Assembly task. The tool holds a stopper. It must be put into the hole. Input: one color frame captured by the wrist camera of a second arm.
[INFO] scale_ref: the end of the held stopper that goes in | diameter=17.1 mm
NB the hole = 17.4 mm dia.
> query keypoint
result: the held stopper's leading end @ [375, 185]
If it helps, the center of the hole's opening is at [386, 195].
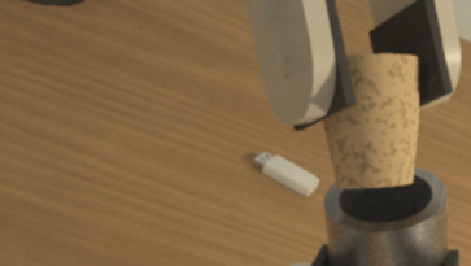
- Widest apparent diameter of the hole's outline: 95 px
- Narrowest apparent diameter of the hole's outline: 50 px
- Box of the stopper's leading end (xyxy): [337, 181, 412, 189]
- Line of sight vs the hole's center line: 57°
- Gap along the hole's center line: 3.8 mm
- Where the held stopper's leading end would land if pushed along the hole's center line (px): [376, 202]
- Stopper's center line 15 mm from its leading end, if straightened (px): [370, 111]
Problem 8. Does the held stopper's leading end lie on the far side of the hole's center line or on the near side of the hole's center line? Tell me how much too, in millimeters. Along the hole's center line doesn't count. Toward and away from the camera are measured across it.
2.0 mm to the near side
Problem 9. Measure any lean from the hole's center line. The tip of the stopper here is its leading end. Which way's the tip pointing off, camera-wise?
Toward the camera.
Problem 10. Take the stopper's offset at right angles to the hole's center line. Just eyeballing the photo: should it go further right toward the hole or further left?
It should go further right.
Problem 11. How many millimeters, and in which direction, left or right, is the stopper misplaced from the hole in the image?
1.8 mm, left
